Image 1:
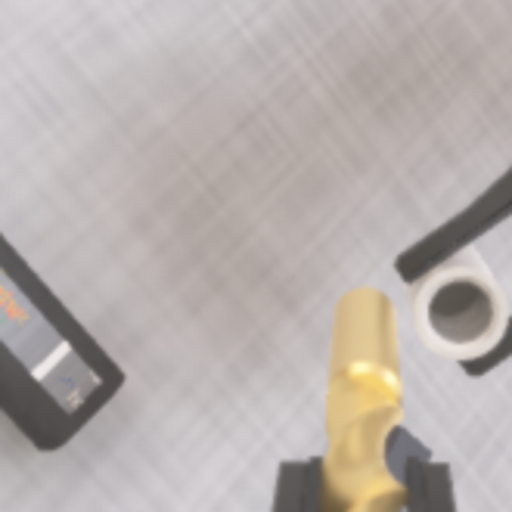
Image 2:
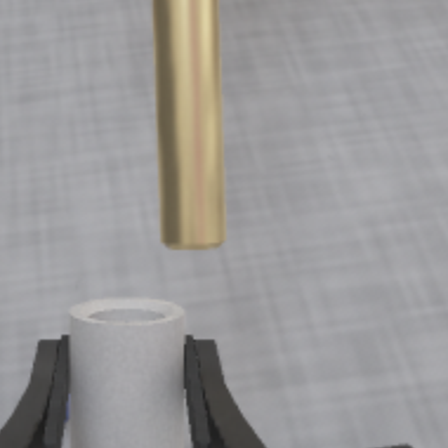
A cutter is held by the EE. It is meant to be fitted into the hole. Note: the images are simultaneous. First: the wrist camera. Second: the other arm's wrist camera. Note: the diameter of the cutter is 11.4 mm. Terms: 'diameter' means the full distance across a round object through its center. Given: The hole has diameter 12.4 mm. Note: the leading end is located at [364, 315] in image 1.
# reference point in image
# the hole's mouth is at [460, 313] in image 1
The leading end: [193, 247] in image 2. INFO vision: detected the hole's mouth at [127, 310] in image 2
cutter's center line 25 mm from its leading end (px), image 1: [364, 357]
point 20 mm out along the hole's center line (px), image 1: [472, 338]
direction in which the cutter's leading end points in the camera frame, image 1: [0.01, -0.24, 0.97]
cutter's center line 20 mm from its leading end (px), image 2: [189, 129]
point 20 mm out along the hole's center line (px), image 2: [127, 183]
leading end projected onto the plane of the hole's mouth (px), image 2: [193, 290]
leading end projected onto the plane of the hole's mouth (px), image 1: [363, 307]

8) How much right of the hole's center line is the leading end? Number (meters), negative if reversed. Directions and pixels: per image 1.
-0.0184

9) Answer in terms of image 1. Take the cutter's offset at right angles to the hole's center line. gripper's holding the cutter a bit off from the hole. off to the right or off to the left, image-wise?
to the left

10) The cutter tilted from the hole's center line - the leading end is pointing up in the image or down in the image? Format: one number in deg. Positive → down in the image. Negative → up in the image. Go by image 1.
-3.4

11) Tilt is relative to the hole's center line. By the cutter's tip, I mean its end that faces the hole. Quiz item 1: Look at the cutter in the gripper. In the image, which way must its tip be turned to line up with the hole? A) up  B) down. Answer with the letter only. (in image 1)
B

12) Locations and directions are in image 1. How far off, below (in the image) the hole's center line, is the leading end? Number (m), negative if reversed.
-0.0013

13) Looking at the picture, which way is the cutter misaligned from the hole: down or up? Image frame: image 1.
Up

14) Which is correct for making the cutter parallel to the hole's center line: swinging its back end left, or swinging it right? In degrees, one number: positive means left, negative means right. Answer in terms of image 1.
-1.3

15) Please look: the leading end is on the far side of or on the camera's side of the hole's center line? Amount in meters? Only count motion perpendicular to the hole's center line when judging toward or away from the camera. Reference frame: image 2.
0.0149 m to the far side
